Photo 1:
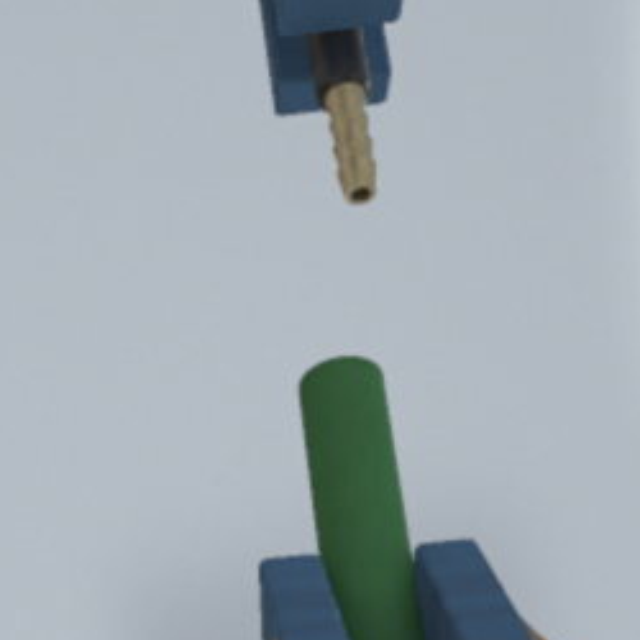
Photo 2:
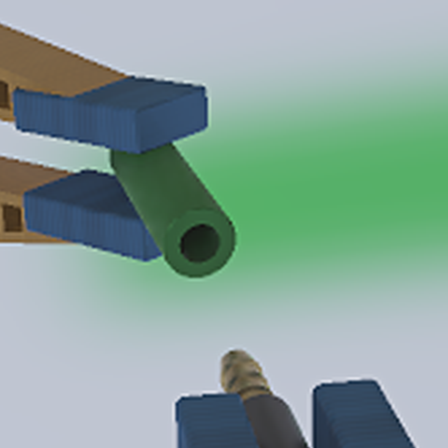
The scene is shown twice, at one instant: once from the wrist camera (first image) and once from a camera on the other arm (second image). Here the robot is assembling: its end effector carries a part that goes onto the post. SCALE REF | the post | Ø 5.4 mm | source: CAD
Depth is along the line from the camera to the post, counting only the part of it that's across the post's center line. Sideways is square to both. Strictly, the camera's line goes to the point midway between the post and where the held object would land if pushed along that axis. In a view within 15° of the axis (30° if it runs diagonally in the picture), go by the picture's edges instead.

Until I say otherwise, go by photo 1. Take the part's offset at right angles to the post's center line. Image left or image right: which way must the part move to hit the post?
Image right
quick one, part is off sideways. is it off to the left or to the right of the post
to the left
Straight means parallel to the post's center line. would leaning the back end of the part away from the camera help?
yes
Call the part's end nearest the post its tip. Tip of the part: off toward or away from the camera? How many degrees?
Away, 4°
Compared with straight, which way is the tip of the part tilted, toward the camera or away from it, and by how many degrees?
Away from the camera, 4°
